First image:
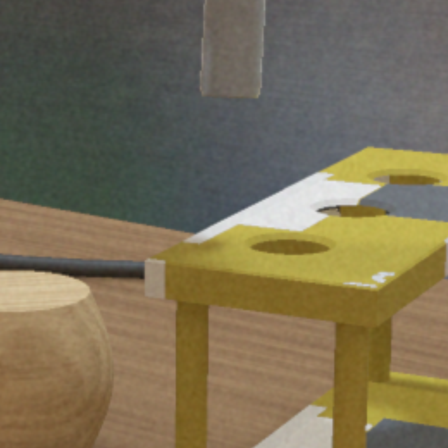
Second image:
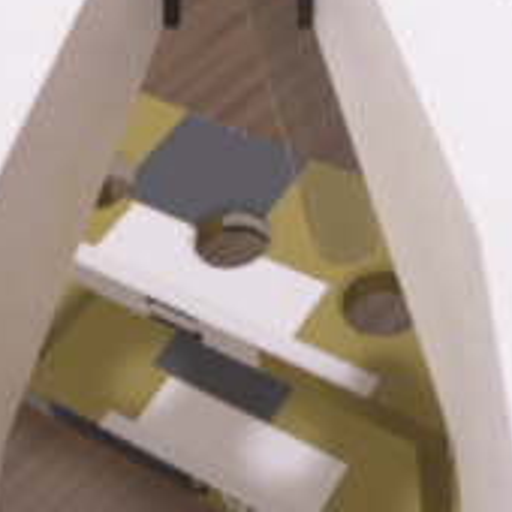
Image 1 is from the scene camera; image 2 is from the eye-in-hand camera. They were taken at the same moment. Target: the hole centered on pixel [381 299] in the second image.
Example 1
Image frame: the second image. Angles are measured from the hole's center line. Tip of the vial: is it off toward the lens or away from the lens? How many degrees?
Toward the lens, 4°
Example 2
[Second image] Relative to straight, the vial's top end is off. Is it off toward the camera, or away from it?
away
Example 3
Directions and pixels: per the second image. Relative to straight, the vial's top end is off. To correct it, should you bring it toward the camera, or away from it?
toward
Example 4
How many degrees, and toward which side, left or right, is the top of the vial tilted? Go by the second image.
8 degrees, left
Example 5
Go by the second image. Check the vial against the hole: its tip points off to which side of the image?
Right
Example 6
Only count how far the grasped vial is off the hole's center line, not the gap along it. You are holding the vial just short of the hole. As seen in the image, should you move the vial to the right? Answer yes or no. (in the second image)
Yes
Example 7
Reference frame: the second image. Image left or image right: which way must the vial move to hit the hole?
Image right
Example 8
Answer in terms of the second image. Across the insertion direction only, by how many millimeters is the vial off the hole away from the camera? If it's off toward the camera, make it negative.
-9 mm
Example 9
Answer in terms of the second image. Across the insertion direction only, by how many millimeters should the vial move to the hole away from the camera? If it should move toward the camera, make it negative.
+9 mm
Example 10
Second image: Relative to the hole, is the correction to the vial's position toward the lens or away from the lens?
Away from the lens
